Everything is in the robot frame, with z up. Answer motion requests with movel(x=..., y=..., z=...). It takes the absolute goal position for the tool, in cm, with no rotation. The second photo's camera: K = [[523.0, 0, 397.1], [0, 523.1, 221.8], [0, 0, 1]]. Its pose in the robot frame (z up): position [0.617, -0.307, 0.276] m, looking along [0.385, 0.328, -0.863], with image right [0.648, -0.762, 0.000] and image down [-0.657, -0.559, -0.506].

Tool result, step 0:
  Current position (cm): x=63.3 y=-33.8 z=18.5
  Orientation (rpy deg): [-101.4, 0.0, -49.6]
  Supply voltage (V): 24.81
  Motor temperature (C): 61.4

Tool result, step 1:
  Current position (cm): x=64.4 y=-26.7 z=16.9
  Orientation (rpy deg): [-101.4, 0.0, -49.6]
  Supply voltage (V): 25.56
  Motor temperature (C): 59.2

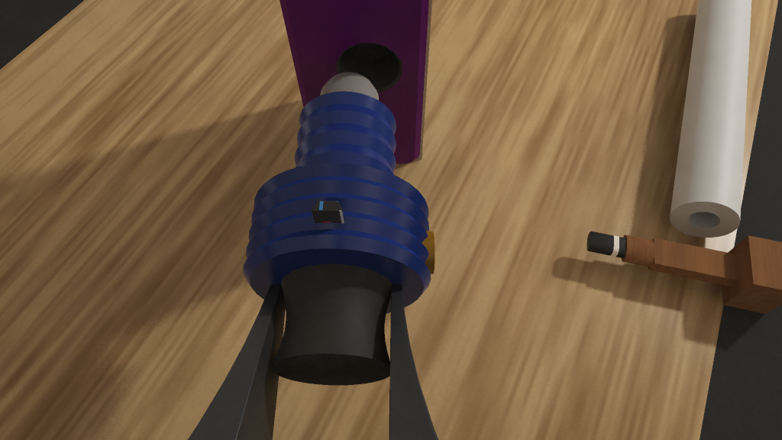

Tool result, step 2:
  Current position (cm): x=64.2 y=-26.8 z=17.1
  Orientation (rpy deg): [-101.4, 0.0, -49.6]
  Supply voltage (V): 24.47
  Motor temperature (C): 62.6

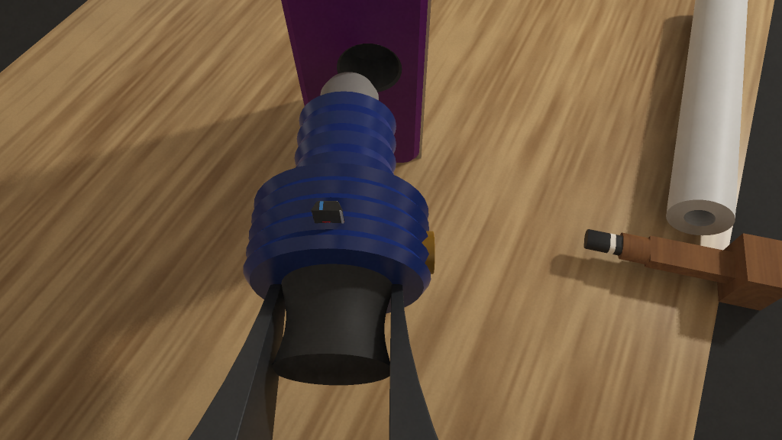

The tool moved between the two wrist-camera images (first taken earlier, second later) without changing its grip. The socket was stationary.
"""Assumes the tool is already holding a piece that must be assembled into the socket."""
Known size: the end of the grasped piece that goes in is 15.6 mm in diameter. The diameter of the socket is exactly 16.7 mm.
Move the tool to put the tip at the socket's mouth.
movel(x=65.2, y=-26.6, z=17.0)
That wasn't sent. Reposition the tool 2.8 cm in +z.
movel(x=64.2, y=-26.8, z=19.9)
